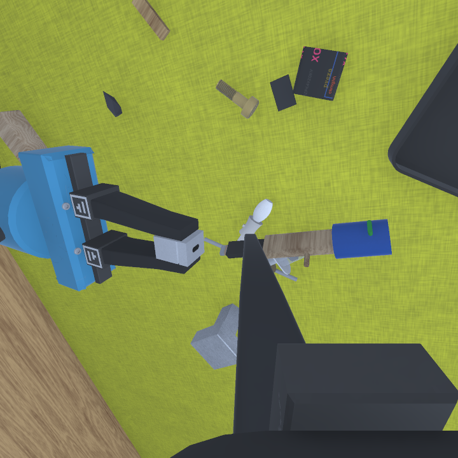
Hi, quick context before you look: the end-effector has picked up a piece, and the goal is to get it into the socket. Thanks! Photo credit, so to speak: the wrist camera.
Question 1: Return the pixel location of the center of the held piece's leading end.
[221, 250]
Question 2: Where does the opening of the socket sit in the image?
[195, 248]
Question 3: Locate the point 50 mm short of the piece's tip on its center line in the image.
[308, 243]
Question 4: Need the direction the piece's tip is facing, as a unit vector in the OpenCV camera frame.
[-0.87, 0.11, 0.49]
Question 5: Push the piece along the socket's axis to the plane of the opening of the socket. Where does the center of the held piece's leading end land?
[196, 245]
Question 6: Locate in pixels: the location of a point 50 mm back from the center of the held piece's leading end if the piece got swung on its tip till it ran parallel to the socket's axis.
[309, 270]
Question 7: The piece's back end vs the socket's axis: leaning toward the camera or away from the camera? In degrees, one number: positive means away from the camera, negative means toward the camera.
-9
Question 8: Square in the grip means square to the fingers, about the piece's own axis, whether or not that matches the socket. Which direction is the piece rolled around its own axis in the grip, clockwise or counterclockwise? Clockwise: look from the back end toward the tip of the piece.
counterclockwise
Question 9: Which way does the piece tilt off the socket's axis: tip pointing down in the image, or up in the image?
down
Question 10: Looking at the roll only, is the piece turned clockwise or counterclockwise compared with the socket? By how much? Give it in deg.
Hard to tell from this view: somewhere between 7° counterclockwise and 48° counterclockwise. A closer look or another angle would help.
